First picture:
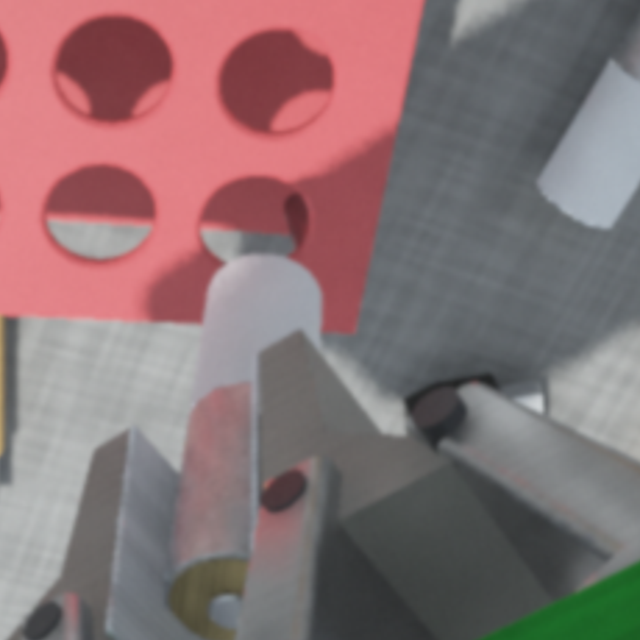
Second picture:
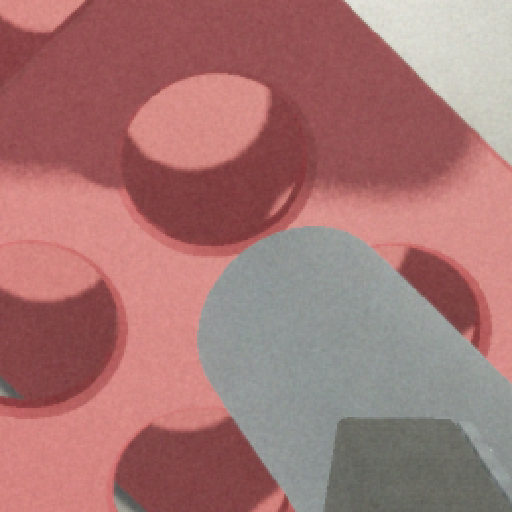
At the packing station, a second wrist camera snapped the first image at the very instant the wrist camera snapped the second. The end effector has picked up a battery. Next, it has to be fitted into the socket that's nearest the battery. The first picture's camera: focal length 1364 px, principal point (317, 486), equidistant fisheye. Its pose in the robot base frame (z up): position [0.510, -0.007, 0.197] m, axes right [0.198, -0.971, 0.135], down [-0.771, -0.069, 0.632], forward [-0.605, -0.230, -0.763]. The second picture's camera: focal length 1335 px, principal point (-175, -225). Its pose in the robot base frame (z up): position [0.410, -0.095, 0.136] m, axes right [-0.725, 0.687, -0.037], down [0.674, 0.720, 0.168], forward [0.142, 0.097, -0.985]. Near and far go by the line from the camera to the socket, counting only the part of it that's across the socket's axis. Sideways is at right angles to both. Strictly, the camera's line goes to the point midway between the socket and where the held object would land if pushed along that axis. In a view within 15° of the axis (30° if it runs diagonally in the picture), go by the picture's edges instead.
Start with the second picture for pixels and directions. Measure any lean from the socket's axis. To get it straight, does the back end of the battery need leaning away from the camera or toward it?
Toward the camera
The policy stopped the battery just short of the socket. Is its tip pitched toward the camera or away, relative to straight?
Its tip is pitched toward the camera.
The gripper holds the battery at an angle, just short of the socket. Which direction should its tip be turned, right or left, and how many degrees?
Right, 9 degrees
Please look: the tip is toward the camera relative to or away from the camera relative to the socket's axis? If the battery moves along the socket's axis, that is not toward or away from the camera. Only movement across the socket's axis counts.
away
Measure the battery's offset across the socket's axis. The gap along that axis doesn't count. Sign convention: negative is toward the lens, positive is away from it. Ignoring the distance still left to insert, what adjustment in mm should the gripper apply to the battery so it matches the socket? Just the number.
-1.2
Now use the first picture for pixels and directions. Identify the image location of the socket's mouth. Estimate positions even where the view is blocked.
(255, 226)
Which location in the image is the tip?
(264, 298)
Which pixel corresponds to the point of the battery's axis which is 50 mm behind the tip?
(233, 604)
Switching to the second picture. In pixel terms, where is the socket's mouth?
(215, 164)
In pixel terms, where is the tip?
(294, 320)
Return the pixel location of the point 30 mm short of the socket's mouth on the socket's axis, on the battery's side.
(341, 391)
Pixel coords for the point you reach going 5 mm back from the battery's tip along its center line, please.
(333, 366)
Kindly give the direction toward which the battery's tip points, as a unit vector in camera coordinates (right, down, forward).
[-0.15, -0.19, 0.97]
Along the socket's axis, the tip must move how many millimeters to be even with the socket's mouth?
20.6 mm
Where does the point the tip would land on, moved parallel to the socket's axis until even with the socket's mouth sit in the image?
(217, 178)
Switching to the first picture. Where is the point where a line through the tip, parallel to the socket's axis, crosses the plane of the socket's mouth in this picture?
(249, 221)
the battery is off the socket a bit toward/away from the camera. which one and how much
toward, 1.0 mm
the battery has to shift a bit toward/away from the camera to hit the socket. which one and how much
away, 1.0 mm
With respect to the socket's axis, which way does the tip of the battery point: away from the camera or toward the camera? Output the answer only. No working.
toward
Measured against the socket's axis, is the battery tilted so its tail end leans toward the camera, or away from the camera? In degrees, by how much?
away, 3 degrees
